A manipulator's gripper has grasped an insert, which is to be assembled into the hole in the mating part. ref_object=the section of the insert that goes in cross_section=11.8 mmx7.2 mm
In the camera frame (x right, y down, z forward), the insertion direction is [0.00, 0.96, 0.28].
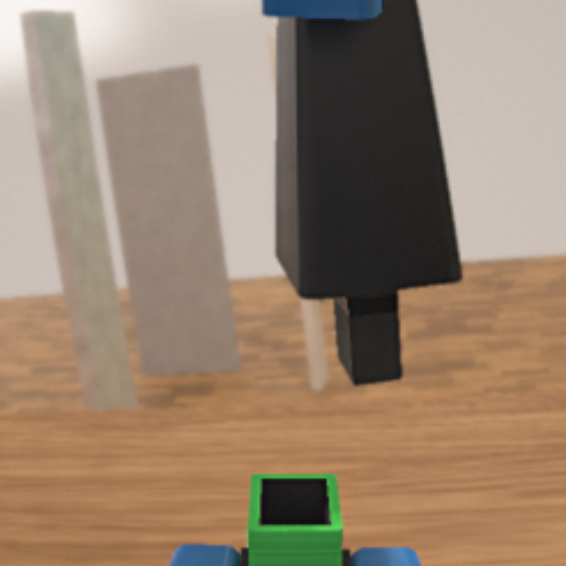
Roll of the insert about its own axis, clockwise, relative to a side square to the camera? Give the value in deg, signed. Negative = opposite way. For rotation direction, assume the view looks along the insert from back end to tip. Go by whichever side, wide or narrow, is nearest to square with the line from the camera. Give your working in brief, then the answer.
Across its tip, its midline runs from (346, 373) to (391, 366)
Square to the camera, that would run from (345, 371) to (392, 368)
So it's rolled about 12° anticlockwise
Answer: -12
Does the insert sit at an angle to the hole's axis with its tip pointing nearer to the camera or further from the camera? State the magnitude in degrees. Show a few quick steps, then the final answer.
If it were straight, the insert would be seen about 71° from end-on
It's seen about 69° from end-on
Its back end leans 71 - 69 = 2° nearer to the camera, so its tip points further from the camera
Answer: further, 2°
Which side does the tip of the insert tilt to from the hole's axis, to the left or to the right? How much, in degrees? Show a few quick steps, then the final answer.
Tip at (369, 370)
30 mm back along its center line: (355, 168)
If it were straight, that would be at (373, 167)
The difference has a component of 18.0 px to the left
At about 7.14 px/mm, that's 18.0 / 7.14 = 2.5 mm
Its back end leans asin(2.5 / 30) = 5° that way, so its tip points to the right
Answer: right, 5°
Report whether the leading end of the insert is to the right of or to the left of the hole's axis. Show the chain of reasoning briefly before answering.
Tip at (369, 370), hole at (294, 500)
Gap along the axis ≈ 10.4 mm
Pushed straight in, it lands at (367, 434)
Its miss has a component of 71.0 px to the right
Scale that way ≈ 7.11 px/mm
Offset = 71.0 / 7.11 = 10.0 mm
Answer: right
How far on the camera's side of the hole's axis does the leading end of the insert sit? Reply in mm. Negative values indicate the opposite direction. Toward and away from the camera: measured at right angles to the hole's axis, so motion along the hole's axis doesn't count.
-22.6
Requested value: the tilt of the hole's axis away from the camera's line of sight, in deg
63°
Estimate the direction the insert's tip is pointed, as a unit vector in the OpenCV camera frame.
[0.08, 0.95, 0.31]
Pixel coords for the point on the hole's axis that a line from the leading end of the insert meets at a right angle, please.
(294, 427)
